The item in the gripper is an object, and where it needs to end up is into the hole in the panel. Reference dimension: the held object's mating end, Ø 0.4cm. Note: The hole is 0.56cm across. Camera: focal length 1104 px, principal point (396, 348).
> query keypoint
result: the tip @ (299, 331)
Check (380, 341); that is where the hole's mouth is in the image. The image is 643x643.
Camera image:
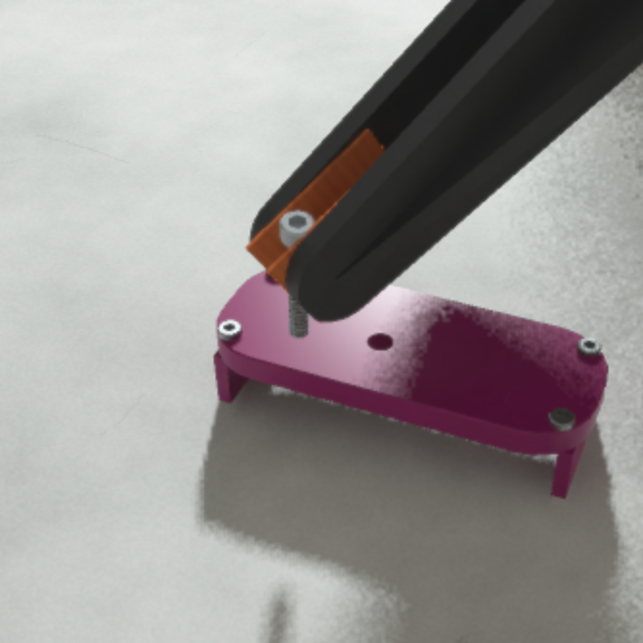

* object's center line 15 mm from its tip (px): (298, 279)
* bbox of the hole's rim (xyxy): [366, 333, 394, 350]
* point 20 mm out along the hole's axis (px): (380, 262)
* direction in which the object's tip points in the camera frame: [-0.06, 0.63, 0.78]
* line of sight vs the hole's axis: 49.5 degrees
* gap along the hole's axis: 7.2 mm
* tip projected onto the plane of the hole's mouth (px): (300, 358)
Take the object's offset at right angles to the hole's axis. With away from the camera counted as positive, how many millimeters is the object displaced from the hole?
-4.7 mm
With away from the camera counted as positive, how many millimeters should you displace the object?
4.7 mm
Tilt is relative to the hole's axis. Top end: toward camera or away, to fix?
away
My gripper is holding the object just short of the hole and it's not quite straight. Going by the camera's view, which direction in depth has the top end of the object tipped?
Toward the camera
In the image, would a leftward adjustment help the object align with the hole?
No
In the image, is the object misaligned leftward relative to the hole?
Yes
